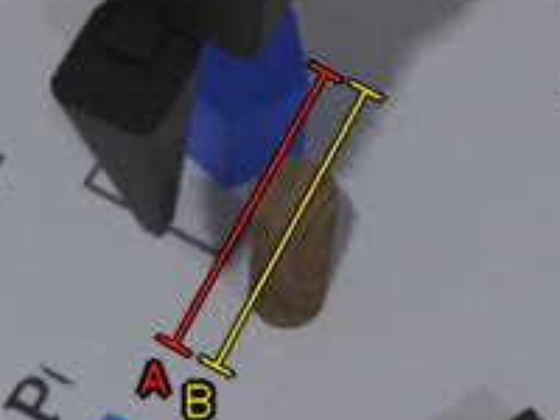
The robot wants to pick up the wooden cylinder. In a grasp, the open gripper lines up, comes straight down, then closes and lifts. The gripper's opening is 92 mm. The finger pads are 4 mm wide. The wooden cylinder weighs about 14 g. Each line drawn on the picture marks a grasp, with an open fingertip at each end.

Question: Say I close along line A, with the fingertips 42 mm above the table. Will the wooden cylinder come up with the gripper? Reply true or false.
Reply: false
